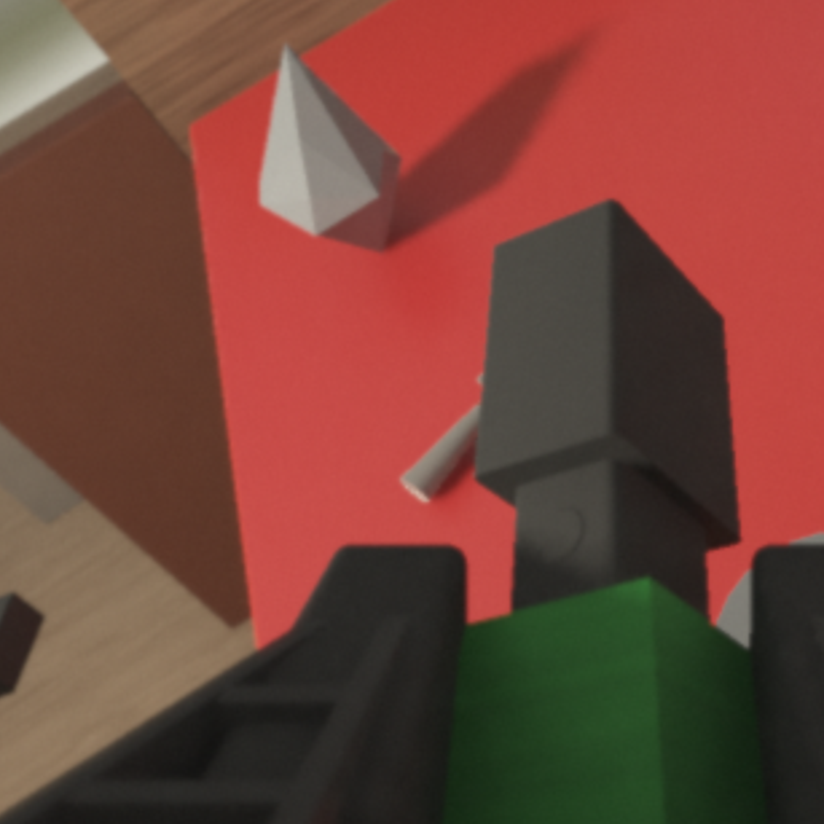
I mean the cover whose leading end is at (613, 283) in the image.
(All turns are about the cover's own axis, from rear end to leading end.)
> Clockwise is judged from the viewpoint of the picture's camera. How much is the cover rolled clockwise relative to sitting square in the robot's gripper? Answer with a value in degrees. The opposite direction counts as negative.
-31.3

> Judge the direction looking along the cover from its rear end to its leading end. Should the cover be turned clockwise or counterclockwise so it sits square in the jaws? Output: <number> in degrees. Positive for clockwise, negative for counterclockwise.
31.3

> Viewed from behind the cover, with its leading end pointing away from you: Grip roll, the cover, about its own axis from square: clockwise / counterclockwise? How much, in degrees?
Counterclockwise, 31.3°
